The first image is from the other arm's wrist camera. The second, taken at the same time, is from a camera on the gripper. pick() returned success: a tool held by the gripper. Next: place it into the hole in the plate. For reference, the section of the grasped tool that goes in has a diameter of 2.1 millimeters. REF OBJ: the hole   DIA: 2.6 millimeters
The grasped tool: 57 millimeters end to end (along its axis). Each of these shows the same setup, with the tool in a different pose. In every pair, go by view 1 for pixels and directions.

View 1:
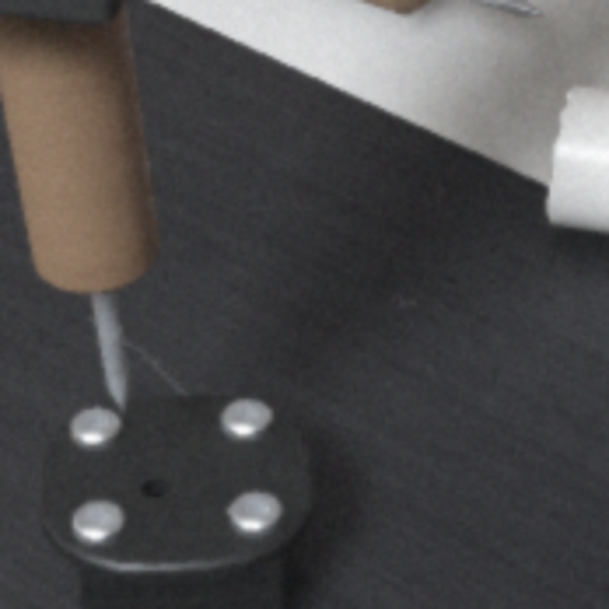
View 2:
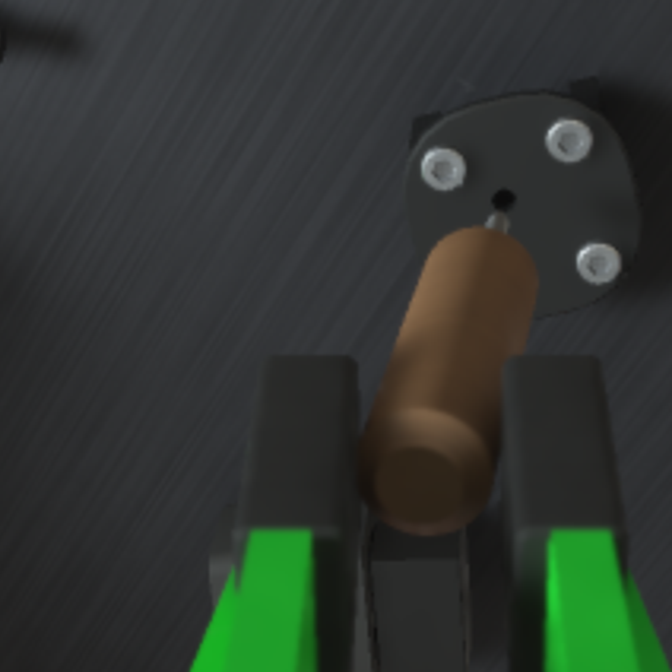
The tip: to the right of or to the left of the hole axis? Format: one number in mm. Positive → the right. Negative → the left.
-2
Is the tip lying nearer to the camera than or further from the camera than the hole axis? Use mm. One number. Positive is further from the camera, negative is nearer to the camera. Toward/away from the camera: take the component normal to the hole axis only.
1
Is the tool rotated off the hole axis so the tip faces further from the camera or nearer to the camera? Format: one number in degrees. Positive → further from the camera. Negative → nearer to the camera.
4
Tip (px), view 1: (123, 410)
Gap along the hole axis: 9 mm

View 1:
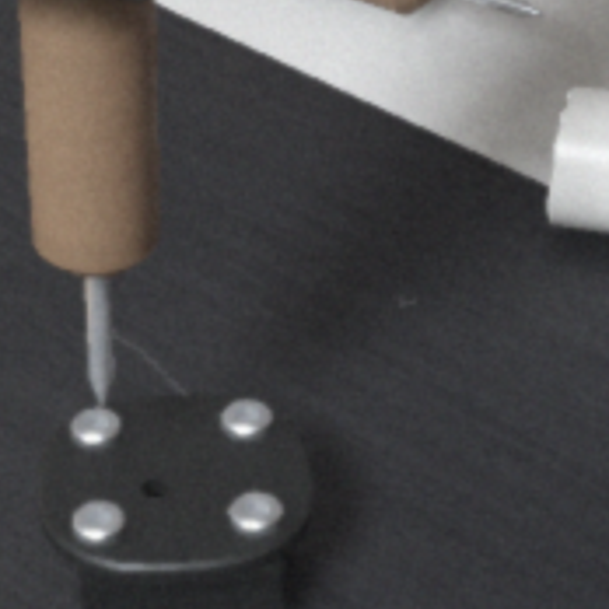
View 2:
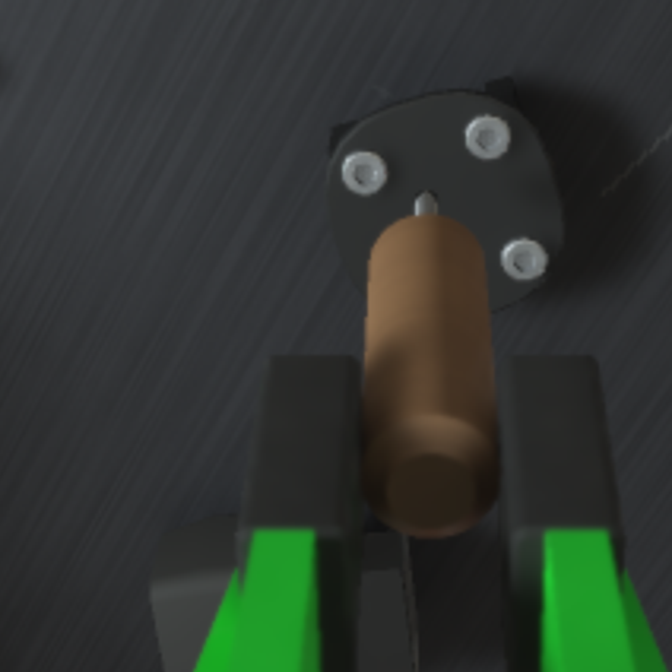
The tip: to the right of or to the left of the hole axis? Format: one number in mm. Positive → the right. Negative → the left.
-4
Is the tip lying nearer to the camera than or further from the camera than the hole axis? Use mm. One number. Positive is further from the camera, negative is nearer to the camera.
1
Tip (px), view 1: (102, 405)
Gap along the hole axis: 9 mm

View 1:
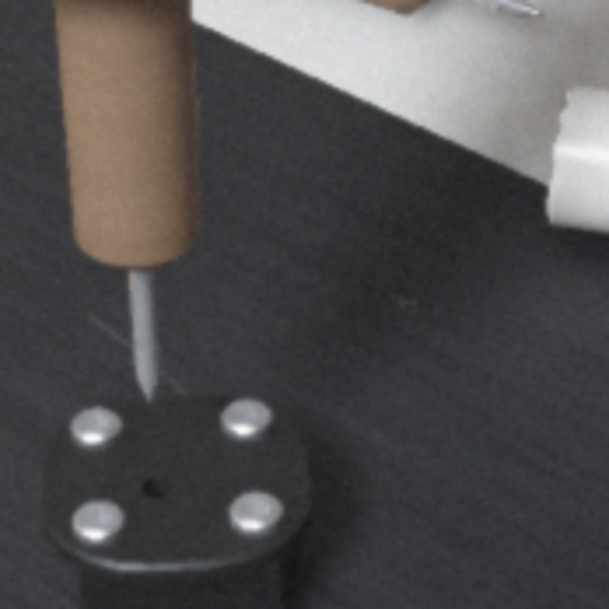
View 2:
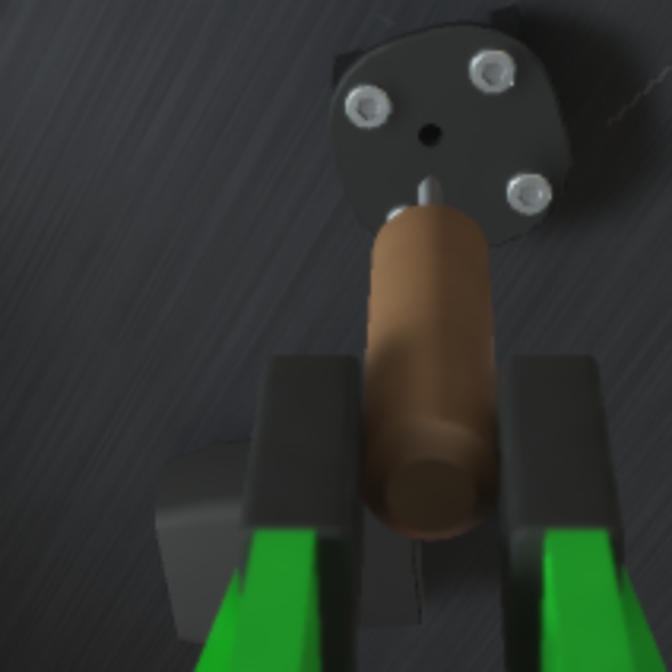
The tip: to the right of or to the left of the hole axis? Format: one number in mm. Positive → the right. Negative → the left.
0
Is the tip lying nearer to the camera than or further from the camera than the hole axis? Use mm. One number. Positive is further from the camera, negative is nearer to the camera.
0
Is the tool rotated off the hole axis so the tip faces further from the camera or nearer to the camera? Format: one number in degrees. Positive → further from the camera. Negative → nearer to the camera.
0
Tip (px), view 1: (149, 400)
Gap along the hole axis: 10 mm

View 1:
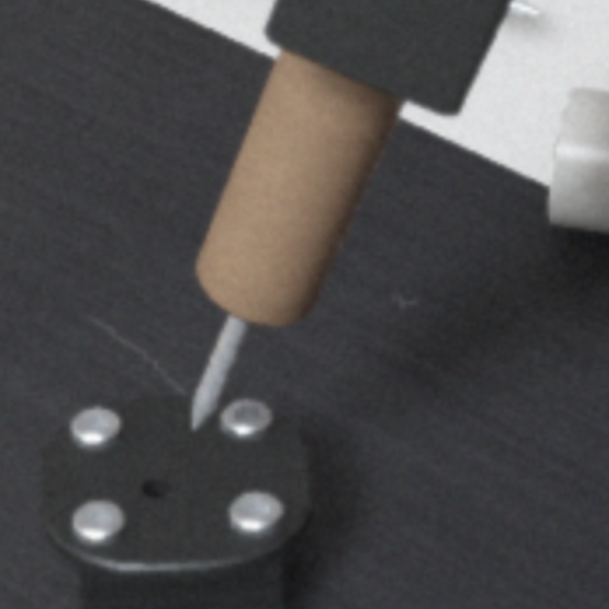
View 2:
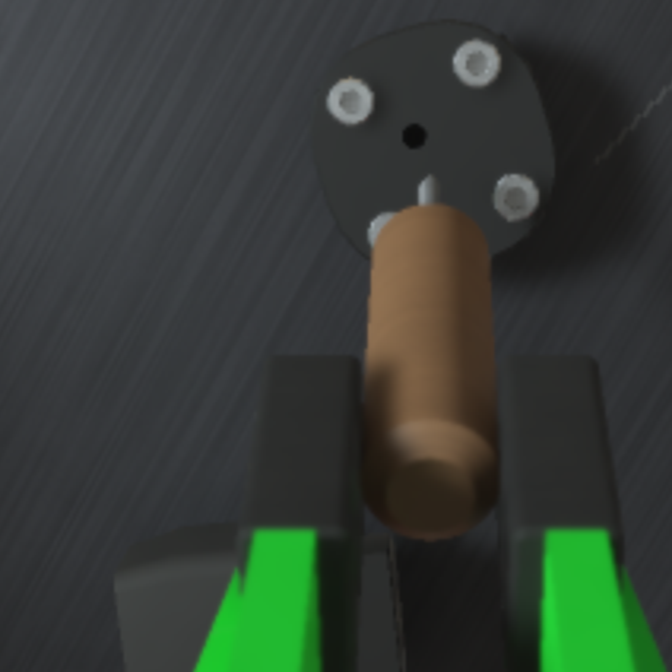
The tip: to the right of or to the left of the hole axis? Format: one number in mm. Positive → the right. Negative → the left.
4
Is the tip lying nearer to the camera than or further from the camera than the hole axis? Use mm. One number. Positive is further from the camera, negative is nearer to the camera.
1
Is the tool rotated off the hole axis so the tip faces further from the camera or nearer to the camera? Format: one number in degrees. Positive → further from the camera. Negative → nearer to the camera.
6
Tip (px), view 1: (194, 428)
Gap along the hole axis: 6 mm
